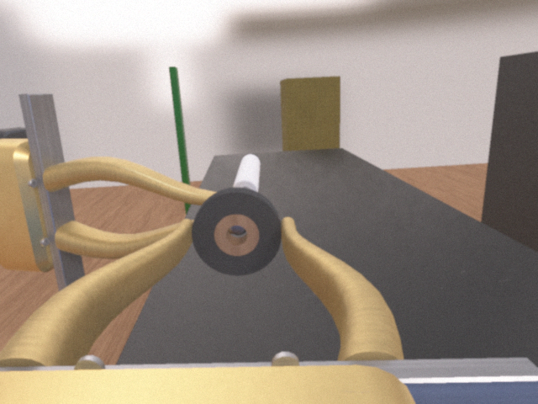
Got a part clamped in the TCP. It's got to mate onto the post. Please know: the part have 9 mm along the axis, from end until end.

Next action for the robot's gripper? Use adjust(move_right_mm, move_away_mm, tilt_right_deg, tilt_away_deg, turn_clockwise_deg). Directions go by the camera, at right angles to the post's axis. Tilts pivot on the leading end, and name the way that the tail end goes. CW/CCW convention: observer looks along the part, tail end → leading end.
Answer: adjust(0.0, 0.0, 0, 0, 0)
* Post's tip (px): x=238, y=227
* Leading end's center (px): x=238, y=228
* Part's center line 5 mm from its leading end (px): x=237, y=232
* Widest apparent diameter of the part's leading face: 86 px
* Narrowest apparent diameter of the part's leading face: 79 px
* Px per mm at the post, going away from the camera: 1.9
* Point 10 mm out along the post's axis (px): x=236, y=235
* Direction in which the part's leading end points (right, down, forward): [-0.01, -0.30, 0.95]
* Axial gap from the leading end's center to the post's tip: 1 mm
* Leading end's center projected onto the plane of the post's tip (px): x=238, y=227
